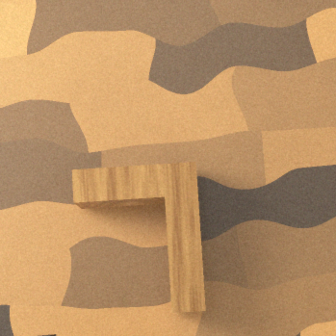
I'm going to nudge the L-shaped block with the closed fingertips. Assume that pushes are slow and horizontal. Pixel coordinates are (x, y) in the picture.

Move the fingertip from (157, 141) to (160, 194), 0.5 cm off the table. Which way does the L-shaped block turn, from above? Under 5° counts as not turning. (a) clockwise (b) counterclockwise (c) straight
c
